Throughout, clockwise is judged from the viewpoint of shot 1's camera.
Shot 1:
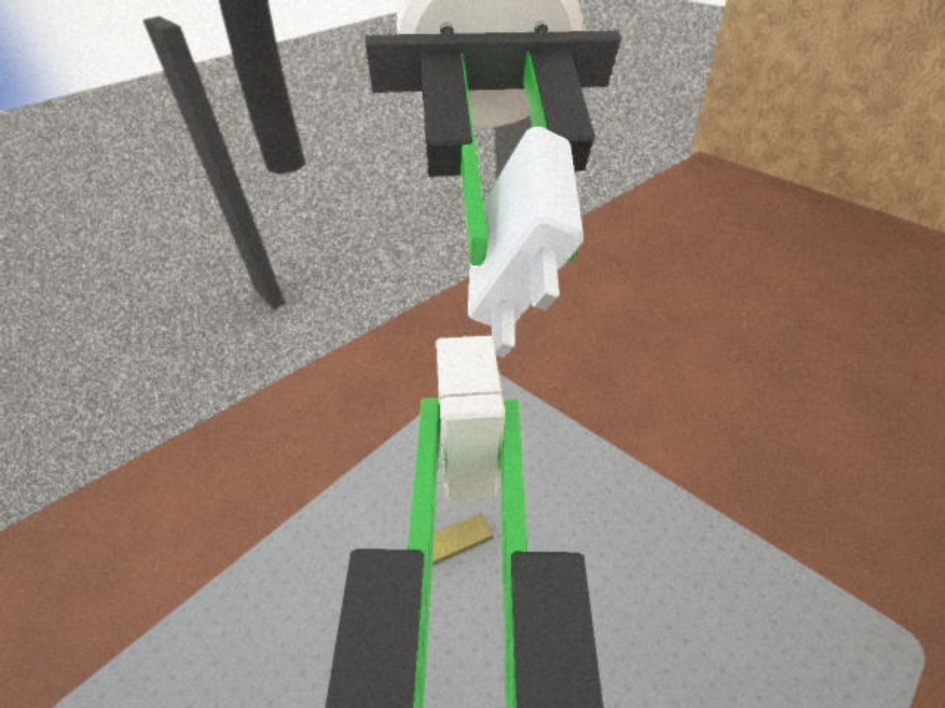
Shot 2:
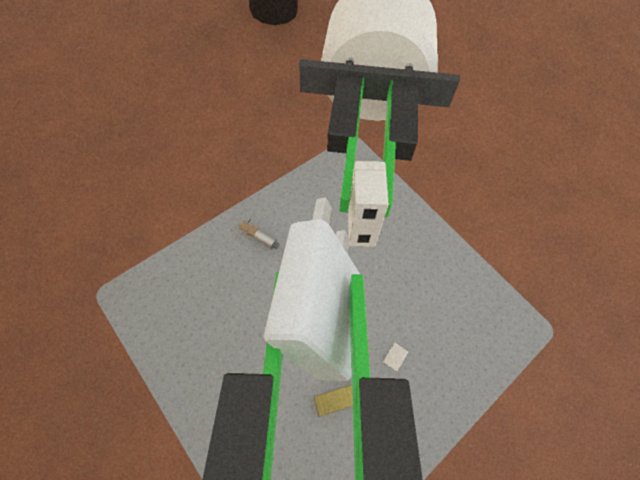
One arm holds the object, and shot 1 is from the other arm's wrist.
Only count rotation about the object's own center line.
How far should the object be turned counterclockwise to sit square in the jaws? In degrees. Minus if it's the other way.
24
